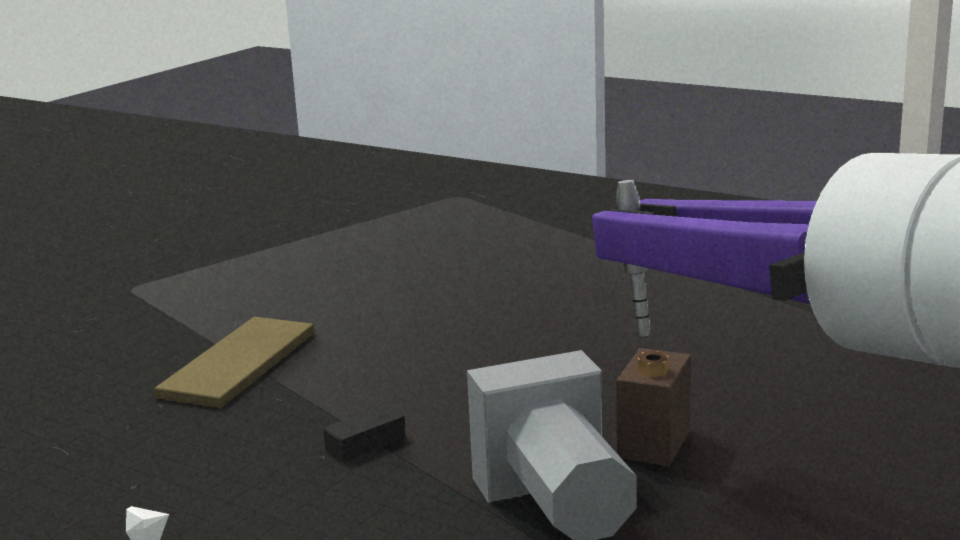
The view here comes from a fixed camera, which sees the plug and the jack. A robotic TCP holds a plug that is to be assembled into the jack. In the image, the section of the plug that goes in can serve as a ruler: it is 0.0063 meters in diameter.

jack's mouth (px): (653, 357)
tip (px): (644, 336)
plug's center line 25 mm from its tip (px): (637, 281)
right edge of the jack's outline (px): (660, 357)
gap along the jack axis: 8.1 mm
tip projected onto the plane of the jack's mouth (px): (644, 353)
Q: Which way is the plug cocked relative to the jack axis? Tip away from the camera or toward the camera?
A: toward
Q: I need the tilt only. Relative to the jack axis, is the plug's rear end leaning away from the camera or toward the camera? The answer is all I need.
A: away
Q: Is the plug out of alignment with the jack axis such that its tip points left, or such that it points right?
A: right
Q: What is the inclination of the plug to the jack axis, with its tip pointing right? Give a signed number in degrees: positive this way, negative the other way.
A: 7
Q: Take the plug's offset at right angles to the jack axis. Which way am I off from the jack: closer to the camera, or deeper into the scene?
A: Deeper into the scene.
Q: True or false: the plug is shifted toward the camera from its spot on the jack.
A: False
